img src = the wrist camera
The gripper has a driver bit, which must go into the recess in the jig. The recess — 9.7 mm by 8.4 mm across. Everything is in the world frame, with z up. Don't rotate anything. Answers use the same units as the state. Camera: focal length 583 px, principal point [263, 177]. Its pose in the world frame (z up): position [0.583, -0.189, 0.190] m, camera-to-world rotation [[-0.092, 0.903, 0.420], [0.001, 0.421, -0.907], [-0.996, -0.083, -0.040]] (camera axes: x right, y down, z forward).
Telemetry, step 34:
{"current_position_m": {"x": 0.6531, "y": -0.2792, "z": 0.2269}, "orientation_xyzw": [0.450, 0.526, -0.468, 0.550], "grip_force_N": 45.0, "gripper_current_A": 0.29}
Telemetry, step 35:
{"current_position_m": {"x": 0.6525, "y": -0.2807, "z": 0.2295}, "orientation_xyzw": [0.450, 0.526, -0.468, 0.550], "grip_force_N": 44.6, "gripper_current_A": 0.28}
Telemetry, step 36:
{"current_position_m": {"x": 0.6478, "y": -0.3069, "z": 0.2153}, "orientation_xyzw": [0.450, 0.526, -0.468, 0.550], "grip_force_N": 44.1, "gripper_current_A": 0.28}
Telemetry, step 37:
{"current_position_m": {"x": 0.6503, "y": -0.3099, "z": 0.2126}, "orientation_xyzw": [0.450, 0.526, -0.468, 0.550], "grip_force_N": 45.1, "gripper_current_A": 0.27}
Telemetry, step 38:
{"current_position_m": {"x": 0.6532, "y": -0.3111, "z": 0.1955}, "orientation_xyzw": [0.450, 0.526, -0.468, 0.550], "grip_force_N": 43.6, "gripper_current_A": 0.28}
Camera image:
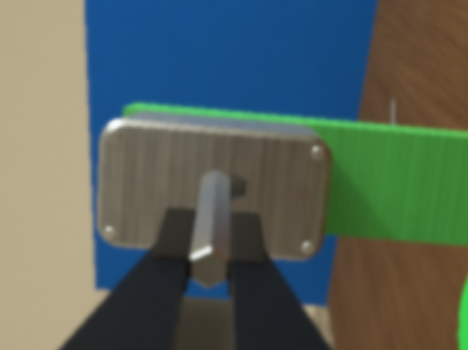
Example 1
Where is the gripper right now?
{"x": 0.6532, "y": -0.3111, "z": 0.1955}

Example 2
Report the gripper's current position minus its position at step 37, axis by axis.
{"x": 0.0029, "y": -0.0012, "z": -0.0171}

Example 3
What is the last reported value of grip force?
43.6 N

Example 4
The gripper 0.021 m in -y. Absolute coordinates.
{"x": 0.6532, "y": -0.3321, "z": 0.1955}
